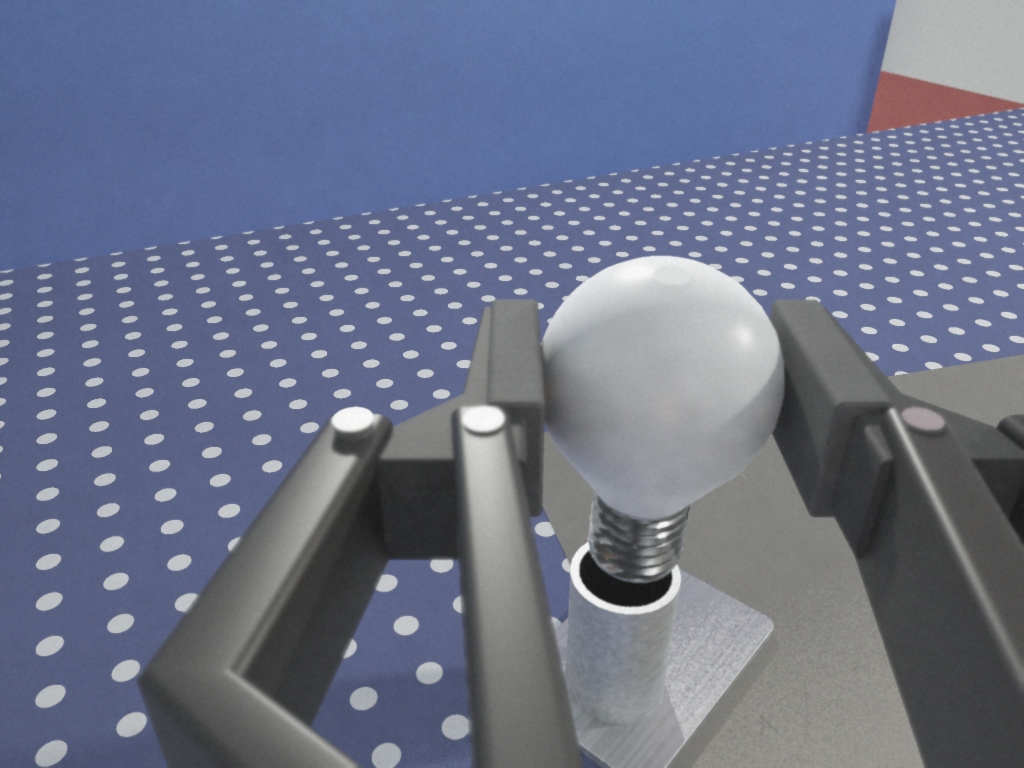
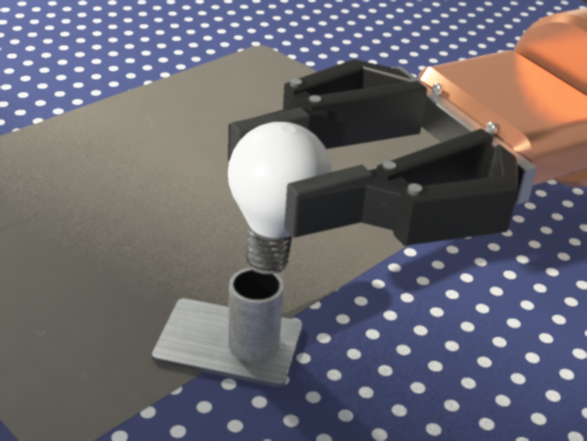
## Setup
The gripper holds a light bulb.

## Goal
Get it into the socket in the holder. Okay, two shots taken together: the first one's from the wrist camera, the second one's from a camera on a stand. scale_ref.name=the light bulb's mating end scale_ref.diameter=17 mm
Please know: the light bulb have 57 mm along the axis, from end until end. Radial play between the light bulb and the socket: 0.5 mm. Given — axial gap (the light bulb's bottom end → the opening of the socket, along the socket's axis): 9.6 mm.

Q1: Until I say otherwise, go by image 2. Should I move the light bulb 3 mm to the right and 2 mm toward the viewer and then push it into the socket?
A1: No. That move goes the wrong way. Swing the light bulb's upper end 6 degrees to the left and 3 degrees toward the viewer, pivoting on its bottom. Move the light bulb 3 mm to the left and 2 mm toward the viewer. Then push it straight in.
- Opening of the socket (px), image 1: (625, 572)
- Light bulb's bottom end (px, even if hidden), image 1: (634, 547)
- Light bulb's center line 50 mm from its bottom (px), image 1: (666, 315)
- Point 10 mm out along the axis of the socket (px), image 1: (629, 532)
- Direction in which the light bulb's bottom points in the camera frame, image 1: [0.00, 0.79, 0.62]
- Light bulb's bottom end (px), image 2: (265, 261)
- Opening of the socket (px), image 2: (256, 284)
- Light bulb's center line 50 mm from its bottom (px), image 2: (285, 145)
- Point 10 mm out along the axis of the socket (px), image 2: (257, 264)
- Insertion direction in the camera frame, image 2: [-0.06, 0.81, 0.59]
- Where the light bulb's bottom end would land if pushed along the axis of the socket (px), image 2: (264, 281)
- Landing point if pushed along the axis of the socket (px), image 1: (630, 586)
